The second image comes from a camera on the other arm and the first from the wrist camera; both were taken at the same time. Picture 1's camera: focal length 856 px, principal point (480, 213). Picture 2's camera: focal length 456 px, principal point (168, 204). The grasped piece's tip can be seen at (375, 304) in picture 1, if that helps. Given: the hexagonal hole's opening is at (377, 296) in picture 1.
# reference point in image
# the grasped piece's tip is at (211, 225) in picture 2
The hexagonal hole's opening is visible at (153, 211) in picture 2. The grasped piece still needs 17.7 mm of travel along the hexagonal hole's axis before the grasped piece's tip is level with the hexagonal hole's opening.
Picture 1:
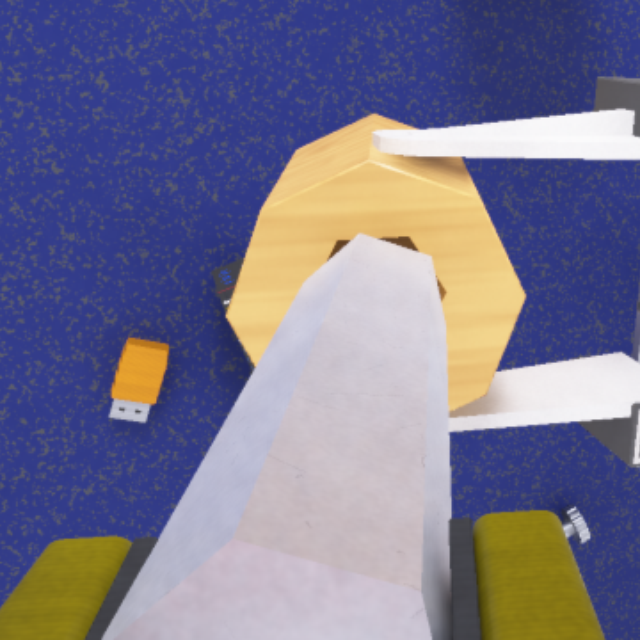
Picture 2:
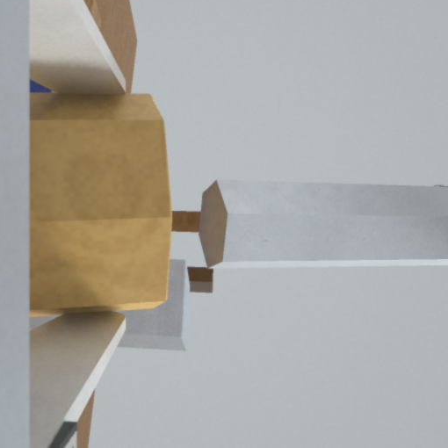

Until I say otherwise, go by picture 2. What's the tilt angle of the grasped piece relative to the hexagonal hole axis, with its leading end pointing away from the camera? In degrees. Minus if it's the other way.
-3.5

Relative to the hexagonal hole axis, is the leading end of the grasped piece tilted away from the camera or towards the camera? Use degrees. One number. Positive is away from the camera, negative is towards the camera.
-3.5

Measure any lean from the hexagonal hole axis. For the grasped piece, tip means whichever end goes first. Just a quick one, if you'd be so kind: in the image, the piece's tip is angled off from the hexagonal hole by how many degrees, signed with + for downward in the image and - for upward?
-2.7°

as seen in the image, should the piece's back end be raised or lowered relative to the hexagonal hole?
it should be raised.

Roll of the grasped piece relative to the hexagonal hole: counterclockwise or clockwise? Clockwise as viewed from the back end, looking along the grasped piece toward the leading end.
Clockwise

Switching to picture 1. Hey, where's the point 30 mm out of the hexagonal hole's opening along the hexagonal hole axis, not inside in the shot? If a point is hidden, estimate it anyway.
(375, 353)

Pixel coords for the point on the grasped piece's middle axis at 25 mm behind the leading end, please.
(364, 349)

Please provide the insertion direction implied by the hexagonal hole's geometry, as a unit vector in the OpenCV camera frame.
[-0.10, -0.24, 0.96]

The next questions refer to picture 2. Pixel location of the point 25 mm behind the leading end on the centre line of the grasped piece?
(287, 225)

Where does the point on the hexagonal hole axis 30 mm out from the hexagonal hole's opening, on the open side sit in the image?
(250, 207)

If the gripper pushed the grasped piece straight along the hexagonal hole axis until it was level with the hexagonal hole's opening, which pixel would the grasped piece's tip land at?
(154, 227)

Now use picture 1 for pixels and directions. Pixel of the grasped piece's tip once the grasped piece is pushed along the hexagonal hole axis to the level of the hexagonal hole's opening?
(376, 275)
